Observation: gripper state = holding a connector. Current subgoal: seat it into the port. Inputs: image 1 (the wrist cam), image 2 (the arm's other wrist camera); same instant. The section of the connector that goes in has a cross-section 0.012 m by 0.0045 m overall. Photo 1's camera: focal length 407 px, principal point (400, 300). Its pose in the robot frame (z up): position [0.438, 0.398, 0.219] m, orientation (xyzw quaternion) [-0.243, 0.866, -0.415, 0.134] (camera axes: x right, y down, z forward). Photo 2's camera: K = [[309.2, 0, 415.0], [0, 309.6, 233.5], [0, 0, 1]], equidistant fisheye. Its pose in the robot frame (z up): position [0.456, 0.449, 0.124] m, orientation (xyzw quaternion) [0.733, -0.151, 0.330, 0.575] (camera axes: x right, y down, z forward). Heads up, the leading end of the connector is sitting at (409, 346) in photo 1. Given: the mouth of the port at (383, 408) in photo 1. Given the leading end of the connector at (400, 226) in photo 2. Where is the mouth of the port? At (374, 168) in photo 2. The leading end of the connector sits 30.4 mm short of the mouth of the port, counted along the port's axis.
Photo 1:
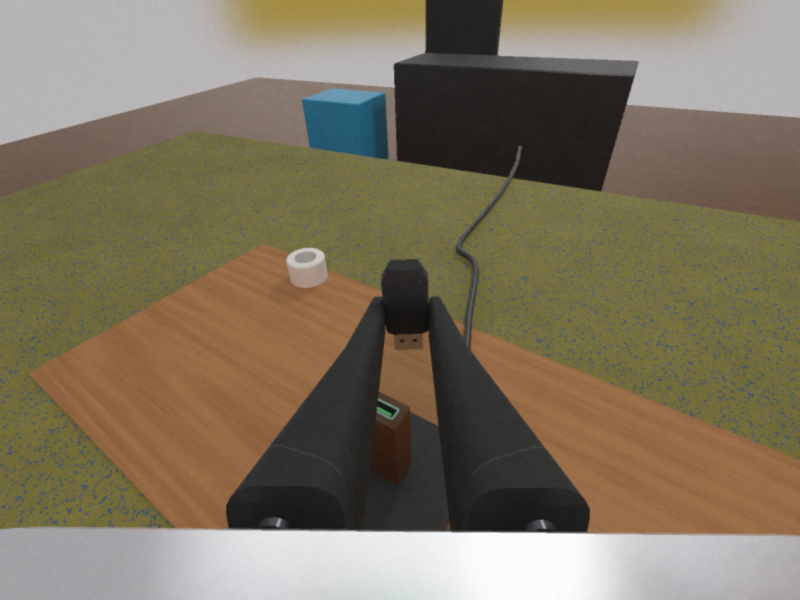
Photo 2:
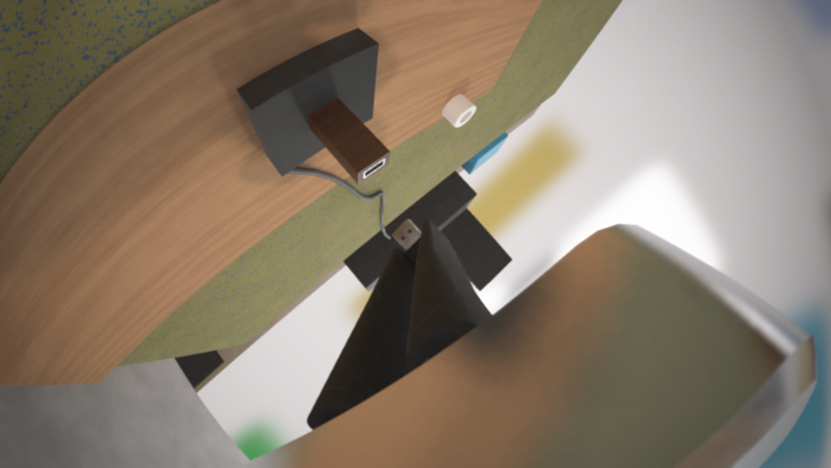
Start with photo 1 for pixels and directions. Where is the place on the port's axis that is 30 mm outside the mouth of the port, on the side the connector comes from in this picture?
(379, 362)

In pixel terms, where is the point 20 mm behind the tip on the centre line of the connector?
(406, 311)

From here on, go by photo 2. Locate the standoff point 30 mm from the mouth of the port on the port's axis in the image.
(412, 210)

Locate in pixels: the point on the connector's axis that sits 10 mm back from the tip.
(413, 240)

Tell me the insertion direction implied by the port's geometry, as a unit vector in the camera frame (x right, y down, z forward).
[-0.66, -0.74, 0.12]

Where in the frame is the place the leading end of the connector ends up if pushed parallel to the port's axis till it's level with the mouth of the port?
(365, 186)

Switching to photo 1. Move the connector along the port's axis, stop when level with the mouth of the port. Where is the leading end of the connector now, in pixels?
(410, 392)

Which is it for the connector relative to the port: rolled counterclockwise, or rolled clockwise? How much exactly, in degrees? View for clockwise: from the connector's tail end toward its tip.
31 deg counterclockwise

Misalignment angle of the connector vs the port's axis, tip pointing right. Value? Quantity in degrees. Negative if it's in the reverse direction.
2

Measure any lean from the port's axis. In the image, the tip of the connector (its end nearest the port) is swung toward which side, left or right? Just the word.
right

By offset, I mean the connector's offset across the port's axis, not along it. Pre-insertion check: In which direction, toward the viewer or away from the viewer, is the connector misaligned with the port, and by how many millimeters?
Away from the viewer, 8 mm

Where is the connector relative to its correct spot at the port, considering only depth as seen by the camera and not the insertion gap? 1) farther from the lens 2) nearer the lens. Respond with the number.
1

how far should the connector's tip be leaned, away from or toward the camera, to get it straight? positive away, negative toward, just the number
-2°

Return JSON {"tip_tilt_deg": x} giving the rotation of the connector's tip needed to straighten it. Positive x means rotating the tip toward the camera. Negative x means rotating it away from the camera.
{"tip_tilt_deg": 2}
